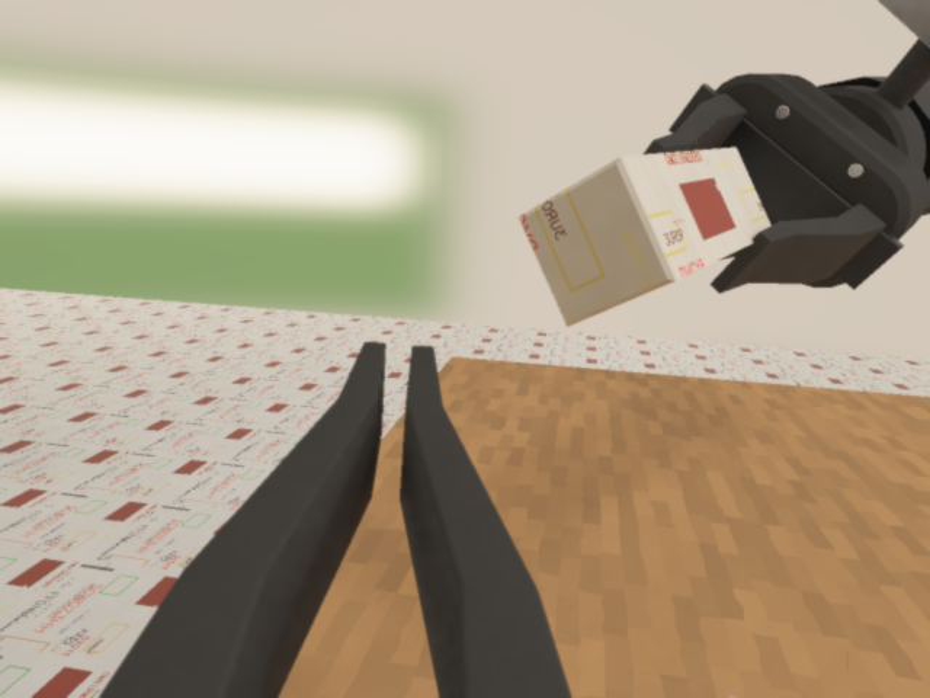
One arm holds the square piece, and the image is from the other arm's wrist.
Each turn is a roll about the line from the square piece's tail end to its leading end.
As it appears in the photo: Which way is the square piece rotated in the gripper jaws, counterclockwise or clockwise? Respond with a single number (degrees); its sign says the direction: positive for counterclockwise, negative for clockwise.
-23.7
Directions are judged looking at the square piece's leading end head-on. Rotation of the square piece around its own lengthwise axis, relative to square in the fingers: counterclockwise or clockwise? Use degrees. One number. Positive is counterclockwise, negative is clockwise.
-23.7
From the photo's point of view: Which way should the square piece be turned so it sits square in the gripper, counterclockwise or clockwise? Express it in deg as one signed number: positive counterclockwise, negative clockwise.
+23.7
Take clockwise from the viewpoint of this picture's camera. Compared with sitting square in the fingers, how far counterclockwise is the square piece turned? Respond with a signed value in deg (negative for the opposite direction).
-23.7
